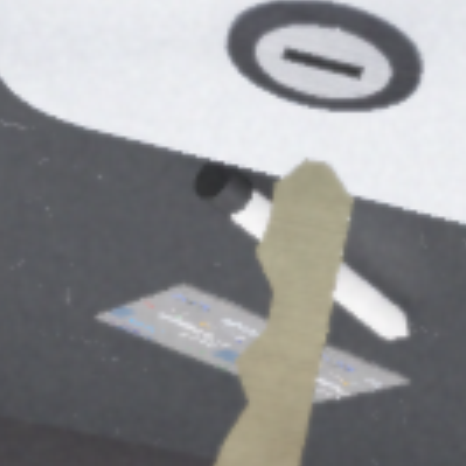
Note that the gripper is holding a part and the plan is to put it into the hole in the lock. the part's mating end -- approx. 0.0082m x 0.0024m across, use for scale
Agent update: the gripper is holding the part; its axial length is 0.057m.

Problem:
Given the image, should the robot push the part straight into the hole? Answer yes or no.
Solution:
No. Swing the part's rear end 12 degrees toward the viewer, pivoting on its tip. Twist it 10 degrees clockwise, as seen from its rear end. Move the part 1.5 mm to the left. Then push it straight in.
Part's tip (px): [318, 163]
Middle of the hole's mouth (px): [322, 63]
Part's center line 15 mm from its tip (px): [285, 314]
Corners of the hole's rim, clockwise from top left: [285, 46], [366, 67], [359, 79], [280, 59]
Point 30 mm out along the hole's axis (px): [265, 341]
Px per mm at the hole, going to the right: 9.6
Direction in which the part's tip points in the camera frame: [0.21, -0.91, 0.35]
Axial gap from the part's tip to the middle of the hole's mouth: 11.5 mm
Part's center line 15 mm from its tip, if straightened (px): [289, 307]
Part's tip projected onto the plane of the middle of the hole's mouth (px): [337, 64]
